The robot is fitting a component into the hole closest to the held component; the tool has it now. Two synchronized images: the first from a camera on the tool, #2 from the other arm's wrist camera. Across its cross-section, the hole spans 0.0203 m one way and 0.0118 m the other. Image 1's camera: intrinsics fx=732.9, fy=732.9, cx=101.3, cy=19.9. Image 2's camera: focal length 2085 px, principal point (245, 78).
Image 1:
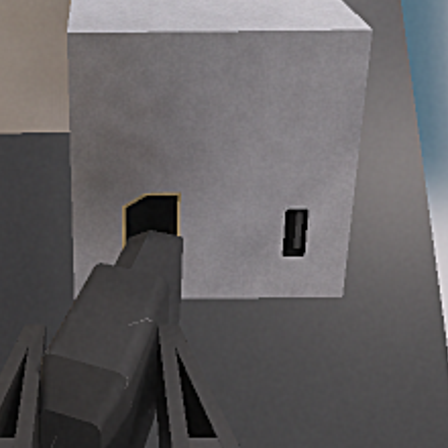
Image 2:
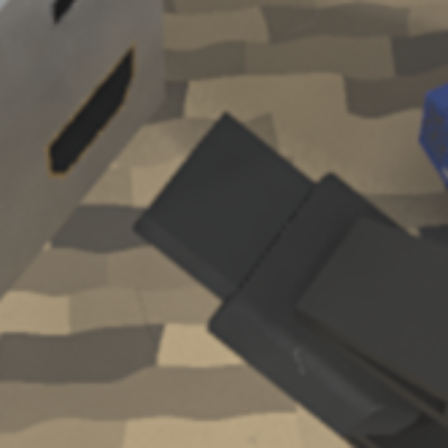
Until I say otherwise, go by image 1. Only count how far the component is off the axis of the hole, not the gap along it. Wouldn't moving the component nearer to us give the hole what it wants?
No

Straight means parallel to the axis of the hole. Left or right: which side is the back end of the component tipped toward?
Left

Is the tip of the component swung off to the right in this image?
Yes.
